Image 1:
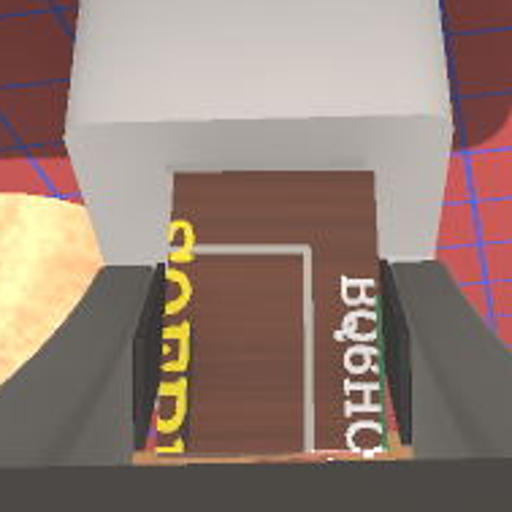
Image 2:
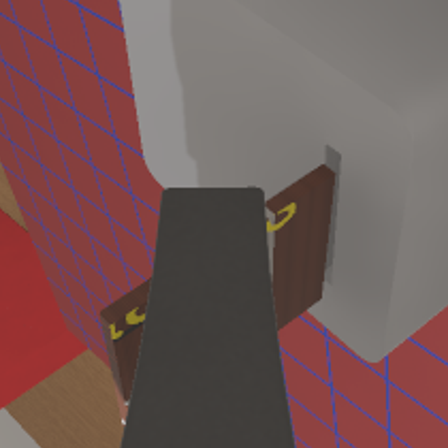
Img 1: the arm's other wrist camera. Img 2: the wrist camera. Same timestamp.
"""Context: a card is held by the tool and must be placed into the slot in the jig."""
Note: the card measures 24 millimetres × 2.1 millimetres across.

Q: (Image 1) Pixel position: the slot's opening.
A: (265, 165)

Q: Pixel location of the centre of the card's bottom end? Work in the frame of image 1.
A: (274, 174)

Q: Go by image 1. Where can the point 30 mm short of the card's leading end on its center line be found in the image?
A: (272, 434)

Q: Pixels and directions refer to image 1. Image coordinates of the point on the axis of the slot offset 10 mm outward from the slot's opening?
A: (266, 243)

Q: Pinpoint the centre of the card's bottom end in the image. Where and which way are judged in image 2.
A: (323, 235)

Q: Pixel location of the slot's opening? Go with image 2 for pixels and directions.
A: (328, 219)

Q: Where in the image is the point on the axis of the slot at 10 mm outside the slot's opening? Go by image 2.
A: (269, 262)

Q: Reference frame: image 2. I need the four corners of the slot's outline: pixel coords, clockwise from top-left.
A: (325, 143), (341, 154), (331, 285), (318, 274)

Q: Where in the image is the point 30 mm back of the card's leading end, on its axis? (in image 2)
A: (131, 370)

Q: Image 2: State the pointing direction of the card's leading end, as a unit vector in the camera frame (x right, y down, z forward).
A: [0.75, -0.54, 0.38]

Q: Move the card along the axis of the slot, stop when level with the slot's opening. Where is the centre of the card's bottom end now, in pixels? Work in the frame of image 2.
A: (332, 228)

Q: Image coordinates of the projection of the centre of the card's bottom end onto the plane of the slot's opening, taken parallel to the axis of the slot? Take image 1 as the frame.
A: (274, 162)

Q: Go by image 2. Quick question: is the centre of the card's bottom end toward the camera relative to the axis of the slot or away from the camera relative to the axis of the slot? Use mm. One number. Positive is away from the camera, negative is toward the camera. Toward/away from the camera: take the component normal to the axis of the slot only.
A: +0.5

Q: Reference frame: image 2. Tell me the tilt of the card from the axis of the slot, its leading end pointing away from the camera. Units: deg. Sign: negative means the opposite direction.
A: +0.6

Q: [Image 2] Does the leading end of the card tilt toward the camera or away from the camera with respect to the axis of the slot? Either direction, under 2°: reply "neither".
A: neither

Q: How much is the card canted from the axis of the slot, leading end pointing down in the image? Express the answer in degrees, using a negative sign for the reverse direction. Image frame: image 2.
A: +0.6

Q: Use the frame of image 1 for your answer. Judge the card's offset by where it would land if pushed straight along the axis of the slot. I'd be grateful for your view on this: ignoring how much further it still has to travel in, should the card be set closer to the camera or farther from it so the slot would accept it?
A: farther
